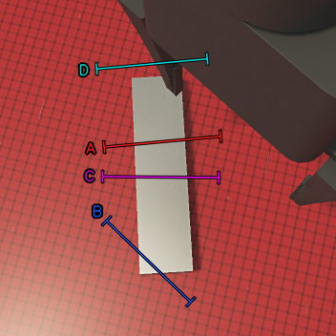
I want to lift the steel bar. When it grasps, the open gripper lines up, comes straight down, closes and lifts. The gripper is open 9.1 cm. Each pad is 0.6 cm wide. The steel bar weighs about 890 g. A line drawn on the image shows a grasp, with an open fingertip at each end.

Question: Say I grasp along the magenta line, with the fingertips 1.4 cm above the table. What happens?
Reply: It's held firmly, and lifts cleanly.
